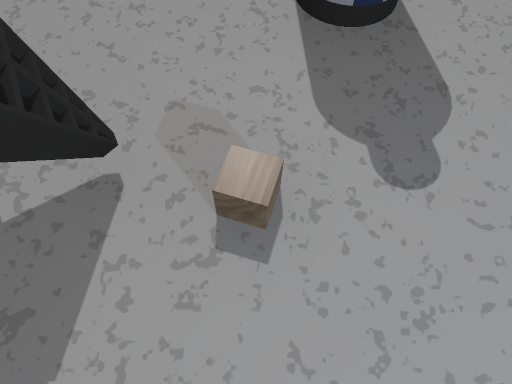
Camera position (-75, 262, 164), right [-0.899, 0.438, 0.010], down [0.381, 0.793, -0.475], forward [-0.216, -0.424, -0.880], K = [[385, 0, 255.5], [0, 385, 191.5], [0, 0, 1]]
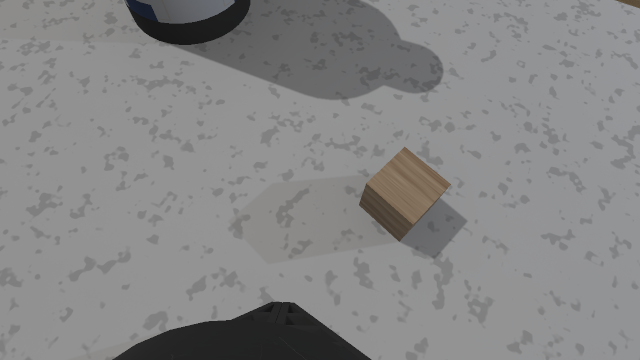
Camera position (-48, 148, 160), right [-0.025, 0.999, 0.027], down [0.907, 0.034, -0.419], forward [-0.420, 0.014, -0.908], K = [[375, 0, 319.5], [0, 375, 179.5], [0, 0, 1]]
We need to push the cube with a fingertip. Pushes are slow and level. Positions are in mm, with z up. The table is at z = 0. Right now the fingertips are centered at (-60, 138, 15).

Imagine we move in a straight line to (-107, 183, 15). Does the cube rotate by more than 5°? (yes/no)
no

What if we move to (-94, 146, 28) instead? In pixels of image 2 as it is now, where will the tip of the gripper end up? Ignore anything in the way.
(307, 215)

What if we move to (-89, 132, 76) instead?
(249, 169)
